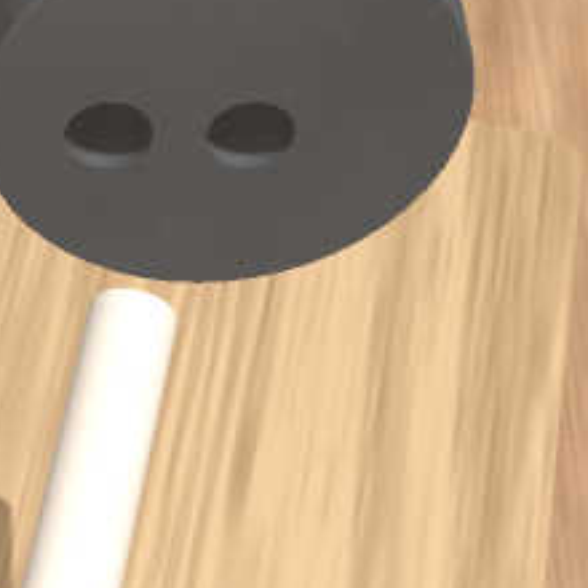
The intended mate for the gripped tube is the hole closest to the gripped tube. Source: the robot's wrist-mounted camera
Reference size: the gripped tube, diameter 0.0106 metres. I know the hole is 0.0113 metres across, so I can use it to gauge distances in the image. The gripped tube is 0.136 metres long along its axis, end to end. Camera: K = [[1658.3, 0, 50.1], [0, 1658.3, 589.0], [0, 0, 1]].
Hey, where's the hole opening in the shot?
[108, 135]
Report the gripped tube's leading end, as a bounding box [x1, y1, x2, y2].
[88, 288, 177, 342]
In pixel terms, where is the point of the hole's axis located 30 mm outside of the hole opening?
[119, 324]
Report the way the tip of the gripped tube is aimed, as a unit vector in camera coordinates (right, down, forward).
[0.21, -0.89, 0.41]
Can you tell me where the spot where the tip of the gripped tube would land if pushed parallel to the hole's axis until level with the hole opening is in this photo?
[120, 130]
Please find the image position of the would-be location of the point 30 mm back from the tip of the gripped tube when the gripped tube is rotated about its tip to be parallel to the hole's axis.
[146, 535]
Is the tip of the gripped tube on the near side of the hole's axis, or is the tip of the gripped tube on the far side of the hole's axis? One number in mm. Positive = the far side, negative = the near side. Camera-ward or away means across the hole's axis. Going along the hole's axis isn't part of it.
-1
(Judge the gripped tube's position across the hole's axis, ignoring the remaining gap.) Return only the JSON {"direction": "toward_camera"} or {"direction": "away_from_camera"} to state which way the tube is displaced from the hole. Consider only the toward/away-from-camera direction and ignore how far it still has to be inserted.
{"direction": "toward_camera"}
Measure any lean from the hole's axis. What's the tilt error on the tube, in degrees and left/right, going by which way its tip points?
13.7° right
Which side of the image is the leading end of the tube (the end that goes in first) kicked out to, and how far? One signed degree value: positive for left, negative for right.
-13.7°
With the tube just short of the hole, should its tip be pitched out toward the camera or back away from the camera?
Back away from the camera
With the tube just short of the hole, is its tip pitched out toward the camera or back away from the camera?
Out toward the camera
